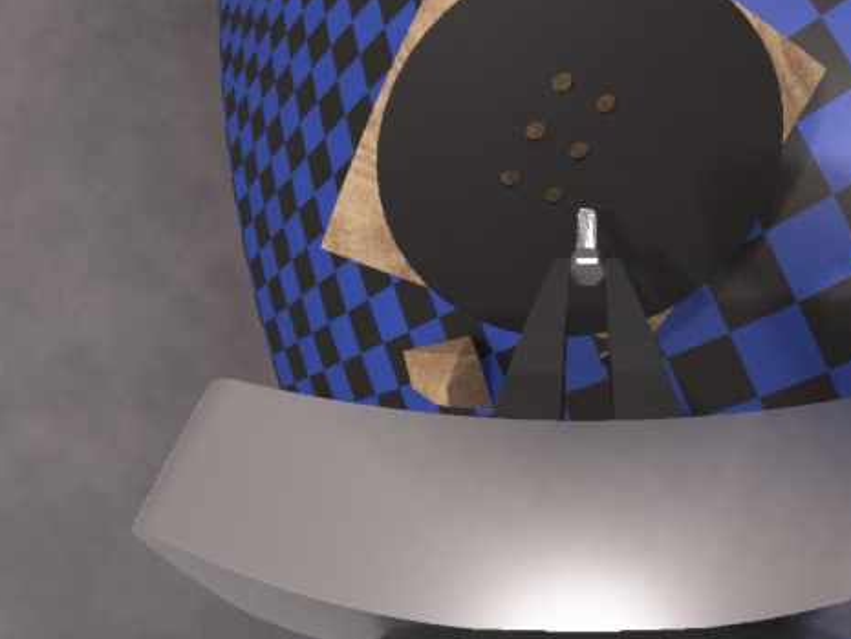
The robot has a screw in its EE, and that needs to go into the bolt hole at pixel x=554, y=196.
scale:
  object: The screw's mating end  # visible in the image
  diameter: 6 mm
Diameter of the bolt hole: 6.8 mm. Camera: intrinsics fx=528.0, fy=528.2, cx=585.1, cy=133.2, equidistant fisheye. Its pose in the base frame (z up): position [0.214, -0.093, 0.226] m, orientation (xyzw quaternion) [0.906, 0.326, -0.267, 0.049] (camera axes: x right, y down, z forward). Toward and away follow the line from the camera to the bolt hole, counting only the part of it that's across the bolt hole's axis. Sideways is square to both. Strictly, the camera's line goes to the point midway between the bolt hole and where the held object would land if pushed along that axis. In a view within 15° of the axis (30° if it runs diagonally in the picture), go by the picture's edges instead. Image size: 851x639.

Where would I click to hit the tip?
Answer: (586, 215)
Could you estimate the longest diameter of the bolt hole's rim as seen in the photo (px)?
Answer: 20
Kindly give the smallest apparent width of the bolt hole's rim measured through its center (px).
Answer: 17
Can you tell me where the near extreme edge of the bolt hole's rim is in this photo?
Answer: (550, 188)
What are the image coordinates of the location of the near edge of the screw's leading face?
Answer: (583, 208)
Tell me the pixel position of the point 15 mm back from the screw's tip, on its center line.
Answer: (586, 244)
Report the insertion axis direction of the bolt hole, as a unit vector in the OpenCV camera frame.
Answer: [-0.24, -0.36, 0.90]
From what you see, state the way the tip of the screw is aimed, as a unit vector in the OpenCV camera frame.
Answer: [0.00, -0.42, 0.91]
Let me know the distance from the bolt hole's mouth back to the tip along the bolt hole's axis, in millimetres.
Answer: 16.9
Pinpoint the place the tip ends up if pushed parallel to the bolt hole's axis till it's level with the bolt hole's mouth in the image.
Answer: (574, 191)
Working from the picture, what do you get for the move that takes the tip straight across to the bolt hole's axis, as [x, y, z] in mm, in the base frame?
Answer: [-2.8, -5.0, 4.3]
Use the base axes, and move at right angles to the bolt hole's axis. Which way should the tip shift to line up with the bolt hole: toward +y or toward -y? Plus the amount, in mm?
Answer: 5.0 mm -y
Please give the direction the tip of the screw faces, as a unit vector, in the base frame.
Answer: [-0.67, 0.09, -0.74]
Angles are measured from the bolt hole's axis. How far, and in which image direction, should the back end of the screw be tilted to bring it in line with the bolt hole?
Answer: 14° to the right
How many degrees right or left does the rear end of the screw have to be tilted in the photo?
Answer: 14° right.
